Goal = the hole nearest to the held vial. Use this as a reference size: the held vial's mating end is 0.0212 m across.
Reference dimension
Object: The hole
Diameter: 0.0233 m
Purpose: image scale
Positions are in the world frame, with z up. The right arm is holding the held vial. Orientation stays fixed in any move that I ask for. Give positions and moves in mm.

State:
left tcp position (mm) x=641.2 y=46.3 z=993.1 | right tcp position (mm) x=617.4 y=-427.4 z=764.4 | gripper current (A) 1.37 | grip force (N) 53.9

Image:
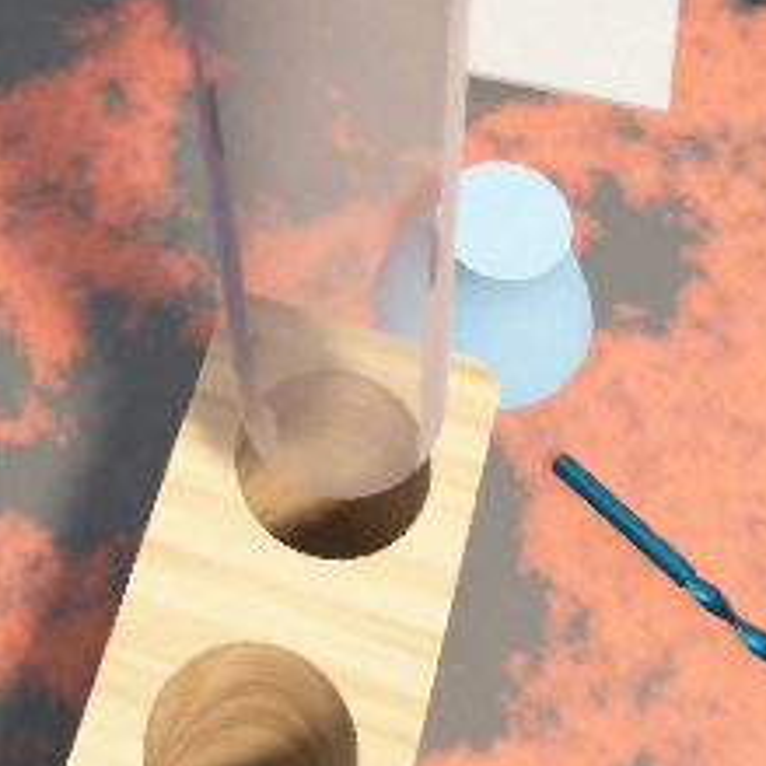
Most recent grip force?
53.9 N
